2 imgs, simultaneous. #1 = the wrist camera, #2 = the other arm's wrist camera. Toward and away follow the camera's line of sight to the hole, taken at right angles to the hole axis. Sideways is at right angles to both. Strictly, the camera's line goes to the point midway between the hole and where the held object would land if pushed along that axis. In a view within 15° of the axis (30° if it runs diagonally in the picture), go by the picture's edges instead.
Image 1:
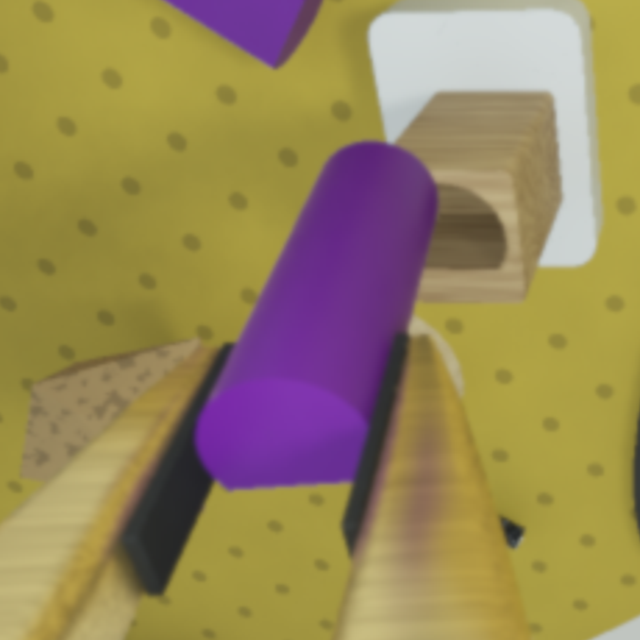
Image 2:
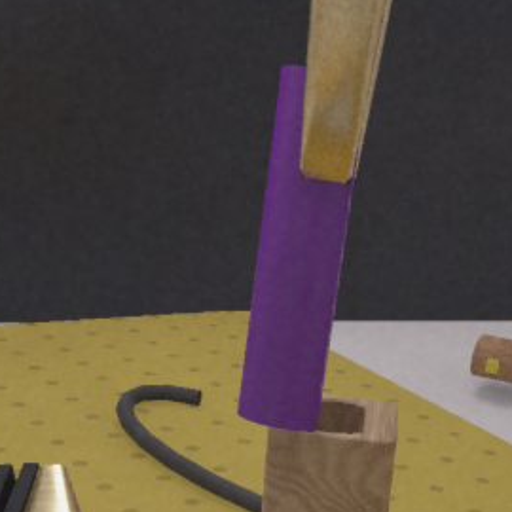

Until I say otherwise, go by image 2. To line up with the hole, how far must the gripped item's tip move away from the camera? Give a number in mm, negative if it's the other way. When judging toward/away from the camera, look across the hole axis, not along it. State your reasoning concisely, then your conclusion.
Image 2: tip at (288,419), hole at (335,415)
Image 1: tip at (378,196), hole at (447,240)
Let g be the gap along the axis, d the offset away from image 2's camera, and s the offset to the right in image 2
s ≈ -10.3 mm
In image 2 it looks -1.9 mm out along the axis: 0.94 g + 0.33 d + 0.01 s = -1.9
In image 1 it looks -14.7 mm across the axis (right is positive): 0.8 d + 0.6 s = -14.7
Solving: g = 1.8 mm, d = -10.6 mm
Final answer: 10.6
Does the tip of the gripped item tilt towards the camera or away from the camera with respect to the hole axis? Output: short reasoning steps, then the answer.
If it were straight, the gripped item would be seen about 70° from end-on
It's seen about 79° from end-on
Its tail end leans 79 - 70 = 9° away from the camera, so its tip points towards the camera
Final answer: towards
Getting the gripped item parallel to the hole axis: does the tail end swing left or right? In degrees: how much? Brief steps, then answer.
Tip at (288,419)
50 mm back along its center line: (321,181)
If it were straight, that would be at (307,182)
The difference has a component of 13.7 px right
At about 4.98 px/mm, that's 13.7 / 4.98 = 2.8 mm
Its tail end leans asin(2.8 / 50) = 3° that way, so its tip points left
Final answer: 3° left
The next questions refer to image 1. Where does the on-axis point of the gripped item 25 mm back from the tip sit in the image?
(353,265)
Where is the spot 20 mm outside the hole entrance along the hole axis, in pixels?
(417,291)
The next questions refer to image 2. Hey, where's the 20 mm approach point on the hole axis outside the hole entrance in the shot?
(344,328)
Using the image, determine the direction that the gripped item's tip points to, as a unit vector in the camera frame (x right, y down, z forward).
[-0.15, 0.96, 0.22]
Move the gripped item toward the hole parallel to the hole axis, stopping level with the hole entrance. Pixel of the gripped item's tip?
(287,427)
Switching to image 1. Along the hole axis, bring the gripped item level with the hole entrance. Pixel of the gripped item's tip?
(381,192)
